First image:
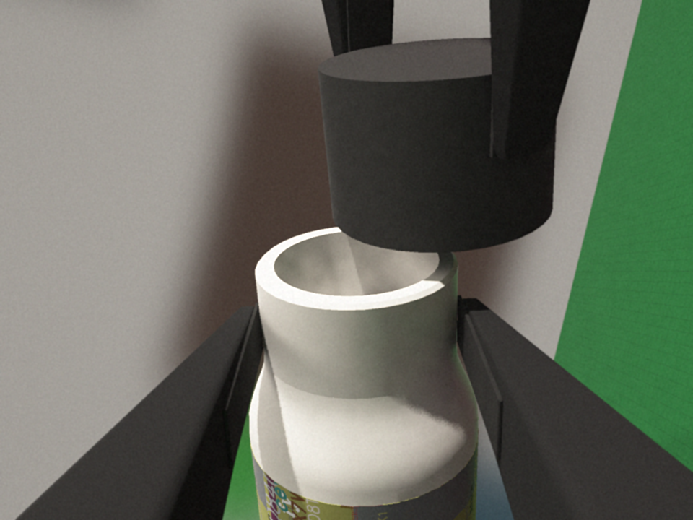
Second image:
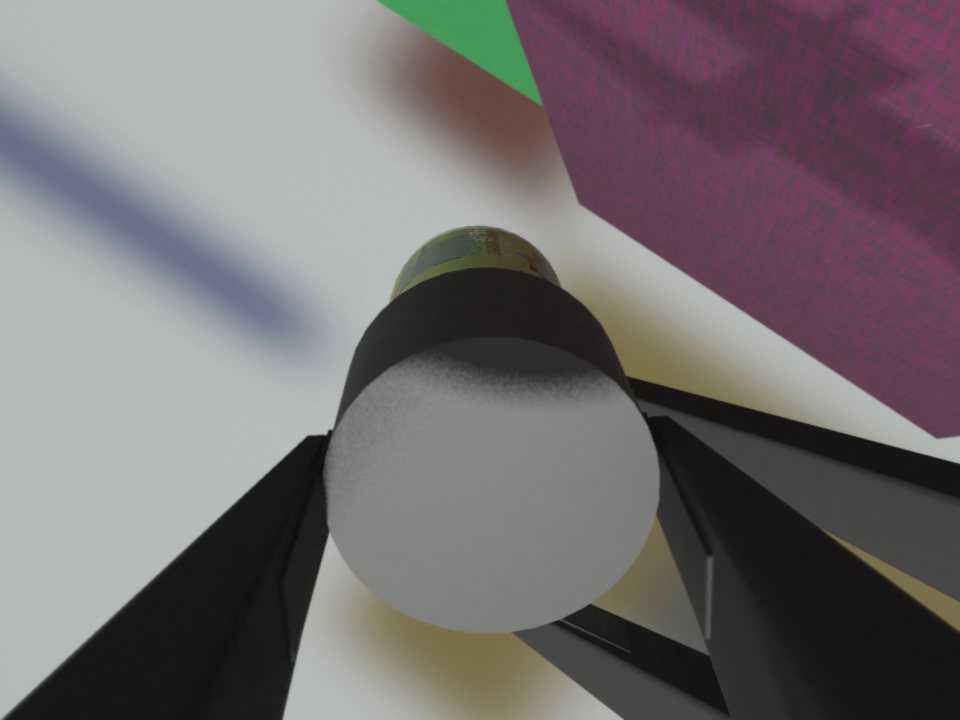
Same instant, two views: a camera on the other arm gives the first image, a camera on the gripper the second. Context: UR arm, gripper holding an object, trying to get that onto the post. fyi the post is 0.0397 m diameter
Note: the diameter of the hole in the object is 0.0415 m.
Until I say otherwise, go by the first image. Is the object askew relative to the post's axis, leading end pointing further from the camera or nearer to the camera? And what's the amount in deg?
further, 2°

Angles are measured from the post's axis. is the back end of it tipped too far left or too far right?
left

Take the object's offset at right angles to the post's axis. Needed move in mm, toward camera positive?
10.5 mm

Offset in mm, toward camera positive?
-10.5 mm
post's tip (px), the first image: (356, 259)
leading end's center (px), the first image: (440, 208)
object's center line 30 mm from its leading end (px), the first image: (435, 58)
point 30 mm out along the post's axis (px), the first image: (348, 106)
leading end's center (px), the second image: (484, 399)
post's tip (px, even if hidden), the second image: (485, 493)
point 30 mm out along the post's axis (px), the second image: (489, 588)
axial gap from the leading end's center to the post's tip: 6.6 mm
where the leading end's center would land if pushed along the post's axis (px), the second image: (483, 385)
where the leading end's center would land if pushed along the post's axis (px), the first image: (440, 238)
